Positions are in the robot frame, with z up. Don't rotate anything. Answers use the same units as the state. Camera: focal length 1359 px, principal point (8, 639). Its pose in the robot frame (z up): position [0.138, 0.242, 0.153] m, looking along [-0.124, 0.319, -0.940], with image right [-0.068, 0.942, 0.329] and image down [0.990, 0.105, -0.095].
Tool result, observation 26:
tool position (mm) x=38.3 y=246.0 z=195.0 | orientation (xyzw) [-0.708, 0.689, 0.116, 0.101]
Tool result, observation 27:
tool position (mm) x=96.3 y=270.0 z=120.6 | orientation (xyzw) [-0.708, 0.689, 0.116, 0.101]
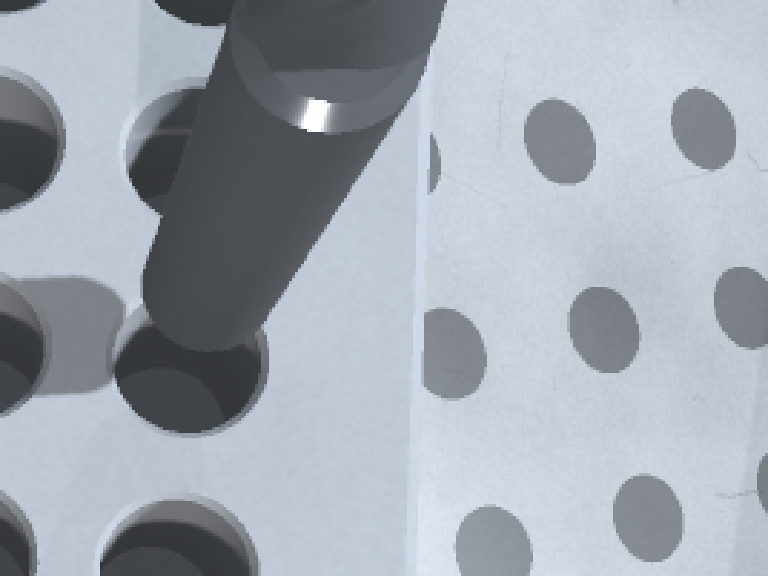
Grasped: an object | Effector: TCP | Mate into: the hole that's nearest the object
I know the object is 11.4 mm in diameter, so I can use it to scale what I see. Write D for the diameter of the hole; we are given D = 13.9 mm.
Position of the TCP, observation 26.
x=38.3 y=246.0 z=195.0
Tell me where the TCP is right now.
x=96.3 y=270.0 z=120.6
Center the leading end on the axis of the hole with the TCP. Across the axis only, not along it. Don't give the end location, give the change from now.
x=2.8 y=-0.2 z=-0.1
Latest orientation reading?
[-0.708, 0.689, 0.116, 0.101]
